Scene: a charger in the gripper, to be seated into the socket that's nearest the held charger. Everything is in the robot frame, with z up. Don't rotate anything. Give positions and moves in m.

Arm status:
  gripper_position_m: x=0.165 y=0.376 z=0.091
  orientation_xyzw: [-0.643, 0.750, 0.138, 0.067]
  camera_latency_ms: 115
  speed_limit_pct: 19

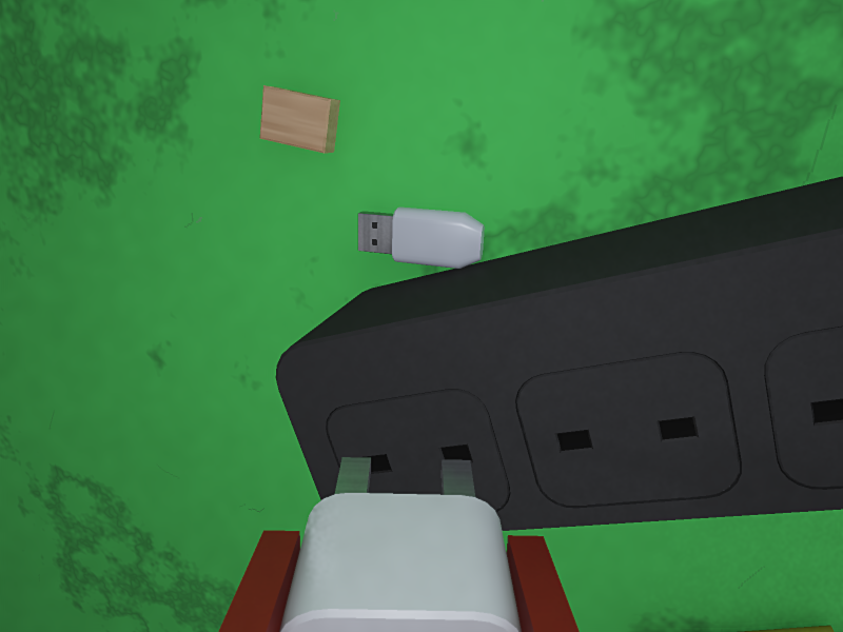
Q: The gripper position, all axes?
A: x=0.165 y=0.376 z=0.091
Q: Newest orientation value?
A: [-0.643, 0.750, 0.138, 0.067]
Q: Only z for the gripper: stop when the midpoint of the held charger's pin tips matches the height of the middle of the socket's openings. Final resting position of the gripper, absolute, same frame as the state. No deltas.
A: x=0.165 y=0.376 z=0.076
